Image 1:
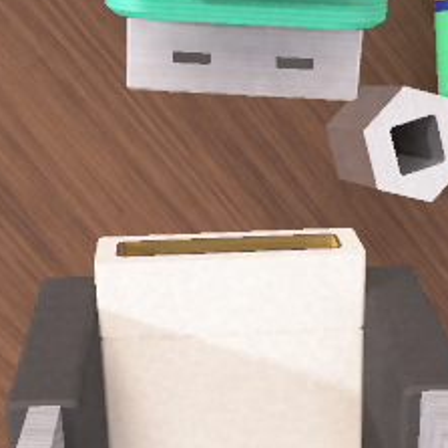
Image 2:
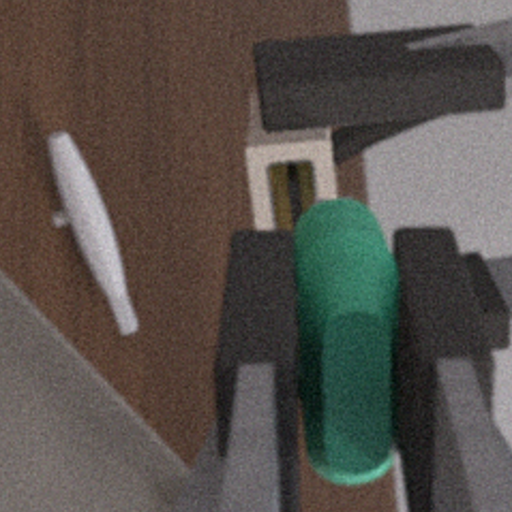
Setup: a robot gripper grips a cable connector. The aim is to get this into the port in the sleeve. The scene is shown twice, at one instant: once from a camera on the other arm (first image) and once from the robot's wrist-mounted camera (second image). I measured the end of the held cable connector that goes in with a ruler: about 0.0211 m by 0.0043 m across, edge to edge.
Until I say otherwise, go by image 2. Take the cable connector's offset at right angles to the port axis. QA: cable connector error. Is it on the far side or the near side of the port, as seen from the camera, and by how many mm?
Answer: Near side, 1.7 mm

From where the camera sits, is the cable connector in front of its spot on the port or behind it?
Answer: in front

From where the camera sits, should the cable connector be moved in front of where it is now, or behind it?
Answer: behind

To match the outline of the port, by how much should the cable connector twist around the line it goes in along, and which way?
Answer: Anticlockwise, 5°.

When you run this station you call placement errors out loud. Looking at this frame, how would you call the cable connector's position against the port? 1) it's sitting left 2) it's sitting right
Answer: 2

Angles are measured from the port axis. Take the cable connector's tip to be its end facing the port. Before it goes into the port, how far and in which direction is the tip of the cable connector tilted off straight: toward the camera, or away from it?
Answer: 4° away from the camera

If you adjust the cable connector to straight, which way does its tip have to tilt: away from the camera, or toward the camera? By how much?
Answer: Toward the camera, 4 degrees

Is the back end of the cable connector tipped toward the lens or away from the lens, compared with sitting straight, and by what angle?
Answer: Toward the lens, 4°

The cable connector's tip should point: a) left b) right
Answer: b
